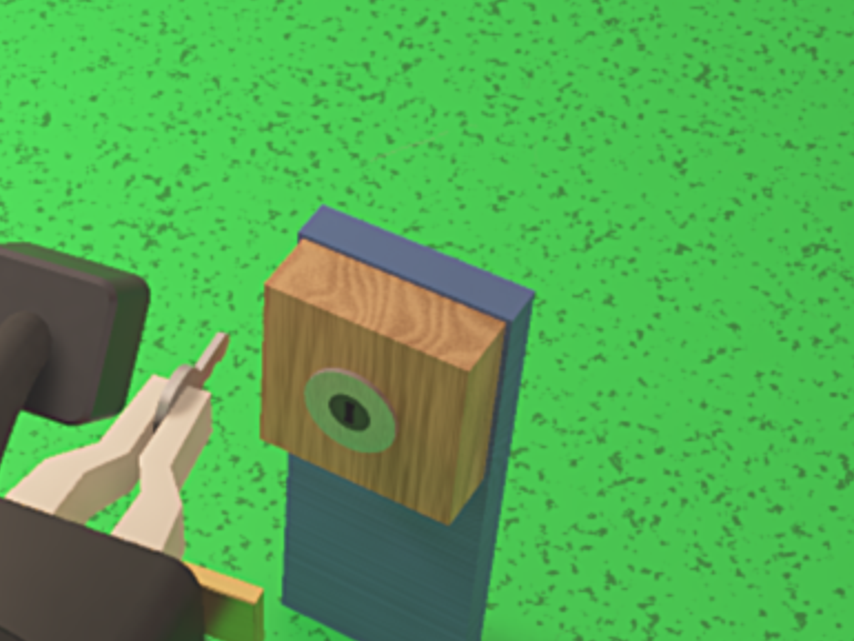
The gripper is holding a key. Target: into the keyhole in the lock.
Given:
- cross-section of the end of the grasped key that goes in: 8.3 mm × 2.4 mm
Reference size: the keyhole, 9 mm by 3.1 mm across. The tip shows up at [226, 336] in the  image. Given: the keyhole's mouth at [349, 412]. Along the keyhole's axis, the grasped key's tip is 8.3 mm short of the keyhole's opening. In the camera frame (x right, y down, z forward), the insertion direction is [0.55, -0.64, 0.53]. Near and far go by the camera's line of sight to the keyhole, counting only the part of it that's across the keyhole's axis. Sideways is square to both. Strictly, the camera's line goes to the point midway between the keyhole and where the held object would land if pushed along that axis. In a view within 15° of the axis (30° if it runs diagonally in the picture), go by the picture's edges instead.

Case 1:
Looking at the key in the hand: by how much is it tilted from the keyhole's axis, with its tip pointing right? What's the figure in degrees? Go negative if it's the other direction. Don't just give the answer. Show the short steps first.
Tip at [226, 336]
20 mm back along its center line: [196, 381]
If it were straight, that would be at [190, 378]
The difference has a component of 6.7 px right
At about 3.44 px/mm, that's 6.7 / 3.44 = 1.9 mm
Its rear end leans asin(1.9 / 20) = 5° that way, so its tip points left
=> -5

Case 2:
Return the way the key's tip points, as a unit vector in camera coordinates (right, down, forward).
[0.46, -0.68, 0.57]

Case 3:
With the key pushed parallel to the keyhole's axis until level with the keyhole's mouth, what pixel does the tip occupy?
[241, 320]
